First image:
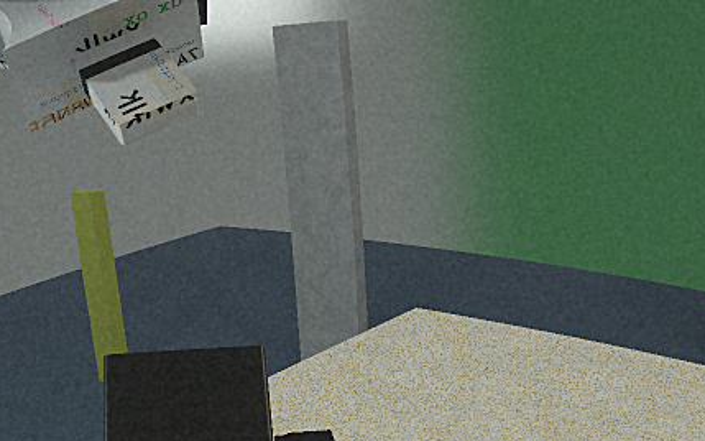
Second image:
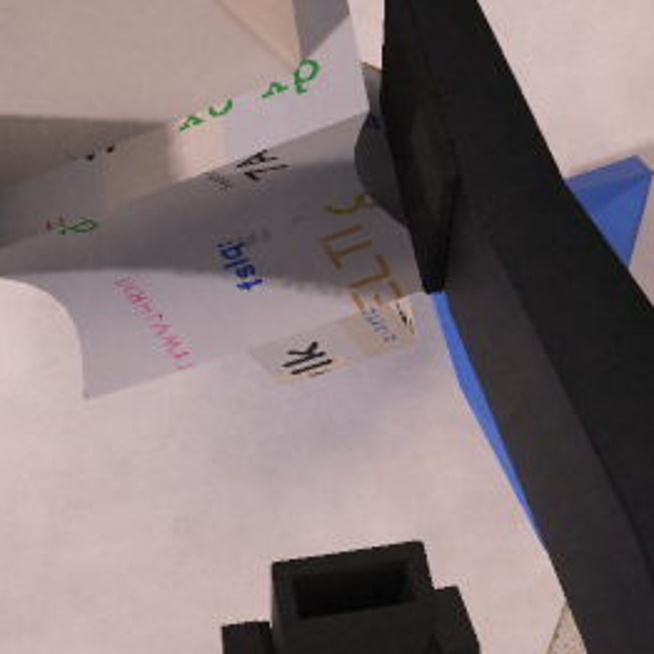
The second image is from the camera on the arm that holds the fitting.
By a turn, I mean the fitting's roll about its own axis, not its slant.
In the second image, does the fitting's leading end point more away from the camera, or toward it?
Away
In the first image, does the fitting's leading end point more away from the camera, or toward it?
Toward
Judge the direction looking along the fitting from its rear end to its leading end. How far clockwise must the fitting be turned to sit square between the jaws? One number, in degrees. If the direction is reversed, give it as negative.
-1.4
